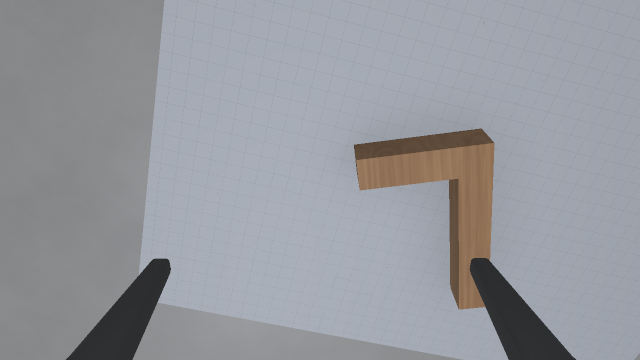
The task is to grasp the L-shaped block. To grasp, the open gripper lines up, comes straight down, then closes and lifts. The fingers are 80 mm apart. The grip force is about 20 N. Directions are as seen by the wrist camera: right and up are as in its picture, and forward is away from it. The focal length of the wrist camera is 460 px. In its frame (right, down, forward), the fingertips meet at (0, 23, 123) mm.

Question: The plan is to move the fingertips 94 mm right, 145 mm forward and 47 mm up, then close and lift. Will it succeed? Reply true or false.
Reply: false
